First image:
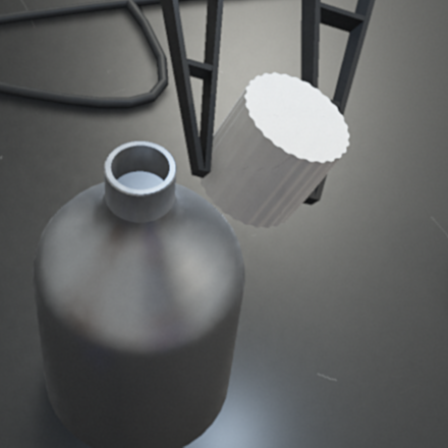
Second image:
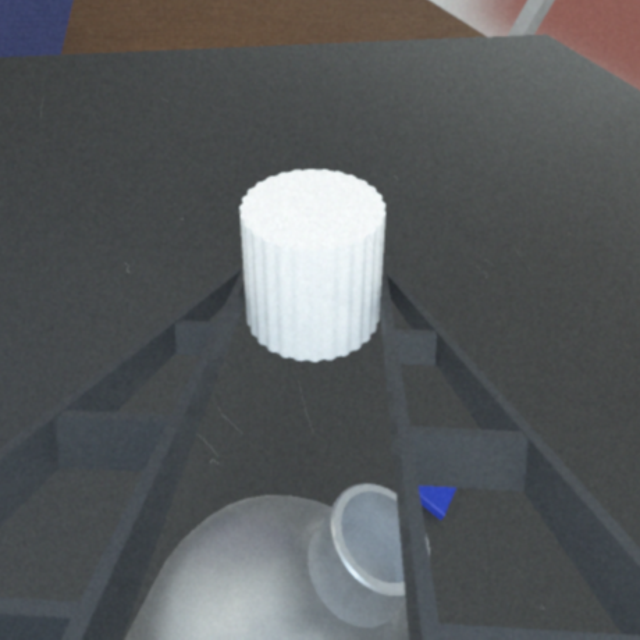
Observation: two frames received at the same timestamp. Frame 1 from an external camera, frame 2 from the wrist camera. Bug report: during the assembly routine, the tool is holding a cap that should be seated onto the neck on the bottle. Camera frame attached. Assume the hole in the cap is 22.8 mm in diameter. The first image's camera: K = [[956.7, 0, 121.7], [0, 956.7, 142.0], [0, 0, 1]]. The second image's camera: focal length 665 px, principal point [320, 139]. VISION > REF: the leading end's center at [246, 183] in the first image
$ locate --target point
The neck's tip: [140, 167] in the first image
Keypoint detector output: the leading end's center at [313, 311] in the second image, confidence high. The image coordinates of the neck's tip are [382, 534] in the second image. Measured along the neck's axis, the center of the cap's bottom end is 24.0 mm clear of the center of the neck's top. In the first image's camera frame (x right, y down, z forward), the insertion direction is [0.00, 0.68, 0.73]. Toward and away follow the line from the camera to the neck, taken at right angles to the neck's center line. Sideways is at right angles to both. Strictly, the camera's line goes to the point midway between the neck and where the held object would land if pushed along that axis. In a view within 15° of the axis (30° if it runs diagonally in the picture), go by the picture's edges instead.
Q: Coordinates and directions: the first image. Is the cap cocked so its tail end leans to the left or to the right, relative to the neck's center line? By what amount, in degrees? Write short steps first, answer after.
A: Leading end at [246, 183]
20 mm back along its center line: [284, 133]
If it were straight, that would be at [254, 129]
The difference has a component of 31.1 px to the right
At about 4.19 px/mm, that's 31.1 / 4.19 = 7.4 mm
Its tail end leans asin(7.4 / 20) = 22° that way, so its leading end points to the left
So: Right, 22°

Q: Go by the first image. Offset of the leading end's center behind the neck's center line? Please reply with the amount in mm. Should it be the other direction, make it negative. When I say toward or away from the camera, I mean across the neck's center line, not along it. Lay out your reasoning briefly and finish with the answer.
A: The first image: leading end at [246, 183], neck at [140, 167]
The second image: leading end at [313, 311], neck at [382, 534]
Let g be the gap along the axis, d the offset away from the first image's camera, and s the offset to the right in the first image
s ≈ 29.2 mm
In the first image it looks -3.7 mm out along the axis: 0.66 g + 0.75 d - 0.06 s = -3.7
In the second image it looks 20.7 mm out along the axis: 0.64 g - 0.68 d - 0.37 s = 20.7
Solving: g = 24.0 mm, d = -23.7 mm
So: -23.7

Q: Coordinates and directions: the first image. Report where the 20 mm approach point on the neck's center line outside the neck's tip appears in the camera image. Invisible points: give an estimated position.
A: [141, 119]

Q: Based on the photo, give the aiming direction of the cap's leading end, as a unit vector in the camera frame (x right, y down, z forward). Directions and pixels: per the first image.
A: [-0.37, 0.63, 0.68]

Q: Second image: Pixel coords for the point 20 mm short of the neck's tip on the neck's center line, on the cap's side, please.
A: [427, 475]

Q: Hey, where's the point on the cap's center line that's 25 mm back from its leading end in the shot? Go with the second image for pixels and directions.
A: [312, 212]

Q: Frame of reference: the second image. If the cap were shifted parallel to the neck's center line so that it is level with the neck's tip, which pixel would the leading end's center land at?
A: [273, 384]

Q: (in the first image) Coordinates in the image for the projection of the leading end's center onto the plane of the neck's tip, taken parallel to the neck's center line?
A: [238, 240]
